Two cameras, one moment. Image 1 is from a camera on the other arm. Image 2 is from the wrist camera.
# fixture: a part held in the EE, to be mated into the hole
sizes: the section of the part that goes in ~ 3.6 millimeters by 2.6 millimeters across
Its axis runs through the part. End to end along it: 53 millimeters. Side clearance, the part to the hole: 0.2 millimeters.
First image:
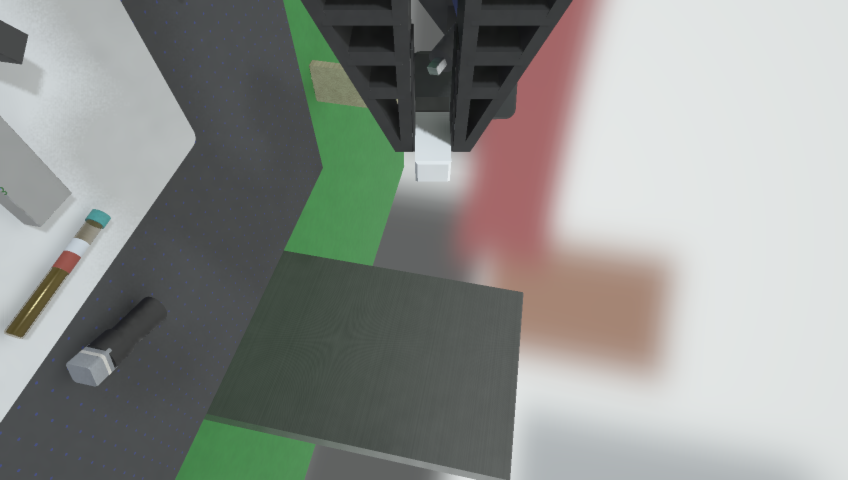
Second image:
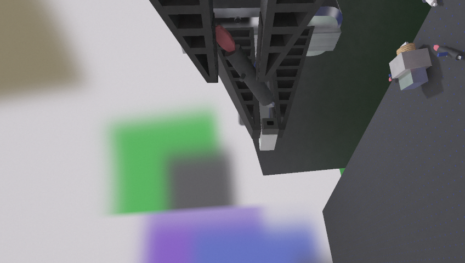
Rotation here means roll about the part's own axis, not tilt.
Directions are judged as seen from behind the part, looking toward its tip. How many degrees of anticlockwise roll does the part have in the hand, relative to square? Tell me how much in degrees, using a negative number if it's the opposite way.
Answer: -23
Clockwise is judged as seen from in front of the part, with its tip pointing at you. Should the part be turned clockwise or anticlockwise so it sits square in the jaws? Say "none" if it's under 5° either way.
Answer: Clockwise
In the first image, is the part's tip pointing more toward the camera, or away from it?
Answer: Toward
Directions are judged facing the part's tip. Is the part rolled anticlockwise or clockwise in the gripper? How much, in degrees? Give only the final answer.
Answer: Anticlockwise, 23°
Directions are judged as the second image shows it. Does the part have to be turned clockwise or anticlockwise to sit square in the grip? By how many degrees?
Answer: Anticlockwise, 23°
